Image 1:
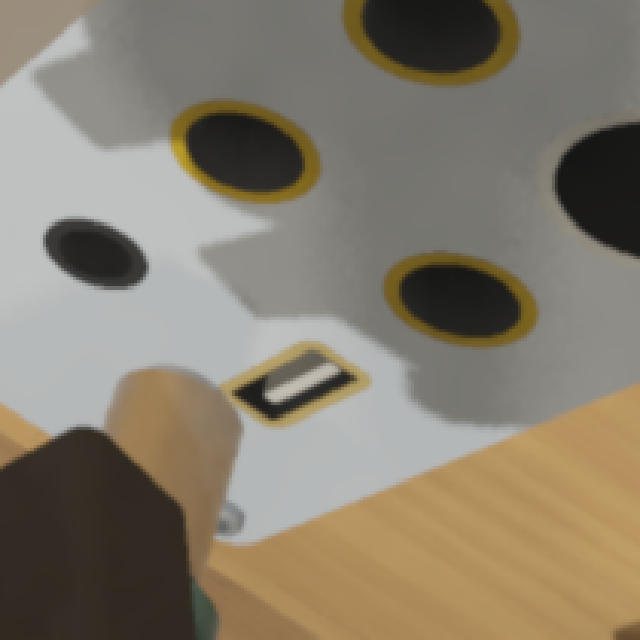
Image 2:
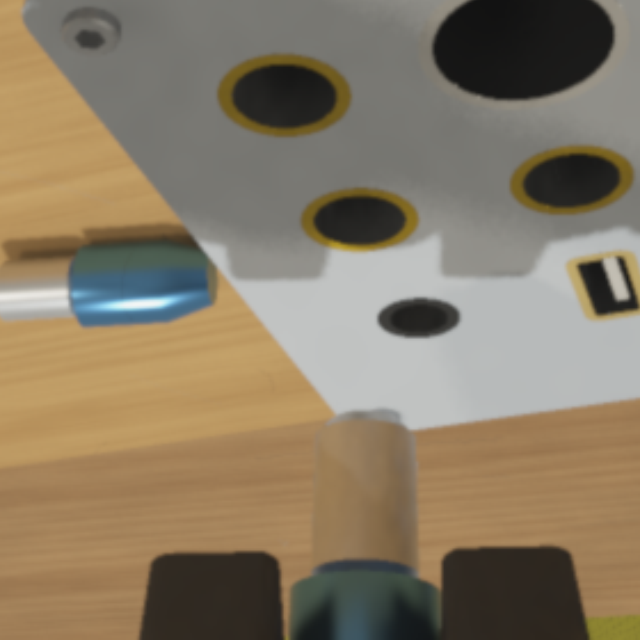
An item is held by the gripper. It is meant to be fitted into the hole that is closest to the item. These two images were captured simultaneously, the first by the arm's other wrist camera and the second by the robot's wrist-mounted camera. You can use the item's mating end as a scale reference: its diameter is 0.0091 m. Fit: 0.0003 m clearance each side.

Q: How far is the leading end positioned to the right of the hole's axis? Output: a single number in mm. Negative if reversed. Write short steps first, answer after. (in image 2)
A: Leading end at (365, 423), hole at (359, 220)
Gap along the axis ≈ 21.2 mm
Pushed straight in, it lands at (360, 221)
Its miss has a component of 0.6 px right
Scale that way ≈ 9.66 px/mm
Offset = 0.6 / 9.66 = 0.1 mm
=> 0.1

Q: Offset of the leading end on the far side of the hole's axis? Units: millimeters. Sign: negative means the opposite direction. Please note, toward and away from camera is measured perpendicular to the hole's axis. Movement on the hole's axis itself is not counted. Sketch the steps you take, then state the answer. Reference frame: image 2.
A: Image 2: leading end at (365, 423), hole at (359, 220)
Image 1: leading end at (183, 392), hole at (243, 152)
Let g be the gap along the axis, d the offset away from image 2's camera, and s the offset to the right in image 2
s ≈ 0.1 mm
In image 2 it looks 18.0 mm out along the axis: 0.85 g + 0.53 d = 18.0
In image 1 it looks 0.0 mm across the axis (right is positive): -0.71 d + 0.7 s = 0.0
Solving: g = 21.1 mm, d = 0.1 mm
=> 0.1

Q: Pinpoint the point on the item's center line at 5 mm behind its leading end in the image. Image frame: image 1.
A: (163, 459)

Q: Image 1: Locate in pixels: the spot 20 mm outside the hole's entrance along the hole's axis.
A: (187, 377)

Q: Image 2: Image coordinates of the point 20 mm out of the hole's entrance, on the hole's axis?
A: (364, 410)

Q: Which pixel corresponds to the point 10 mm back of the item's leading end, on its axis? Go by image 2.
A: (365, 541)

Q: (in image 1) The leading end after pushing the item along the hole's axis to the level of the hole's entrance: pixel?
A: (243, 153)
